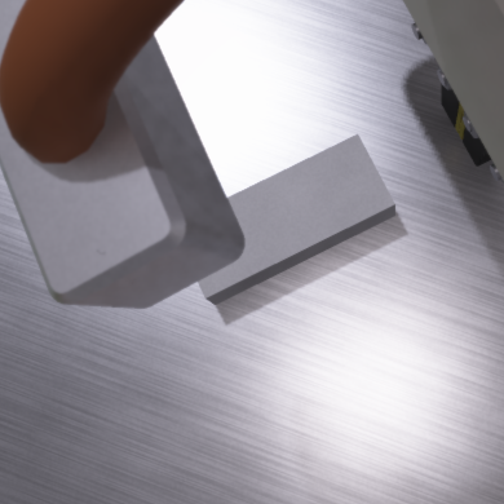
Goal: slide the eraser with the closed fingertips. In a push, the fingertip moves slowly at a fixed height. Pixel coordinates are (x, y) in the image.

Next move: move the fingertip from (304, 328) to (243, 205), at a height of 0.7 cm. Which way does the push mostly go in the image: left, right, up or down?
up

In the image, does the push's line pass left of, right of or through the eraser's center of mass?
Left of it

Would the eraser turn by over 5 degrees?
Yes
